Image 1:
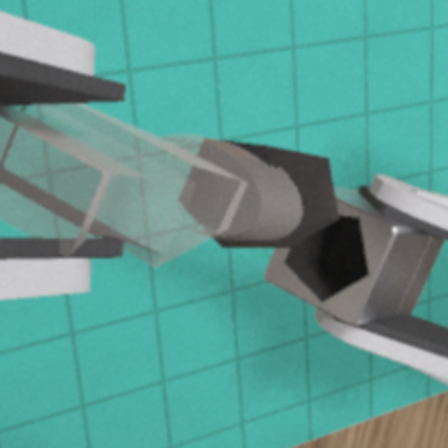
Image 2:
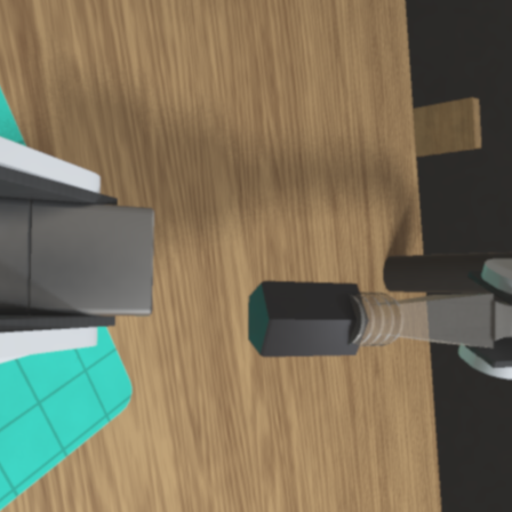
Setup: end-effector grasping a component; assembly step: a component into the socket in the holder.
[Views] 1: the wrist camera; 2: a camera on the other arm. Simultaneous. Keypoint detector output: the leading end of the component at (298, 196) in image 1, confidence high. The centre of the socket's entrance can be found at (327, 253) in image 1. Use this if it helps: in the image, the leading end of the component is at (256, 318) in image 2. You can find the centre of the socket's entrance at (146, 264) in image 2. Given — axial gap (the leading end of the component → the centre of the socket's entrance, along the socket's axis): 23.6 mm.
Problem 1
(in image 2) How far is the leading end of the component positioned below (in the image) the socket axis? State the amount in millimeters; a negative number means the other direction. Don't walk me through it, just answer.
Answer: 10.8
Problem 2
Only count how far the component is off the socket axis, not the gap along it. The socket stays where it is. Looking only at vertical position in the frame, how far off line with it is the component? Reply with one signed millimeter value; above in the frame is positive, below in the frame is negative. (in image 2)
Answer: -10.8 mm
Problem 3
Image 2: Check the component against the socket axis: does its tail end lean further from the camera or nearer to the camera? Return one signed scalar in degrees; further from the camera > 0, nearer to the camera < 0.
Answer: 0.0
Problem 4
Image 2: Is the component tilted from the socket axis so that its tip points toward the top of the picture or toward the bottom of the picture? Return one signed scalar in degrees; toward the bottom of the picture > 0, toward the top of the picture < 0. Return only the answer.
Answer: 0.0
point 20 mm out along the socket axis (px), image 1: (279, 254)
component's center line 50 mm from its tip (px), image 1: (115, 176)
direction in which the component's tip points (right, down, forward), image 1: [0.30, 0.02, 0.95]
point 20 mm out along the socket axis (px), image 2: (241, 268)
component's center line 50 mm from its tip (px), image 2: (449, 319)
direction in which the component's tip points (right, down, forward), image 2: [-0.93, -0.02, -0.37]
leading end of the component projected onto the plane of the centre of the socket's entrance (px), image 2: (145, 318)
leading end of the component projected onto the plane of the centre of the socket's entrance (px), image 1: (353, 202)
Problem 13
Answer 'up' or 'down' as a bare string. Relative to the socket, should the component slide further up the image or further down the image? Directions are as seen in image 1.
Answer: down
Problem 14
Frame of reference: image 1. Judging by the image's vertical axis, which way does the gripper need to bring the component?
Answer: Down
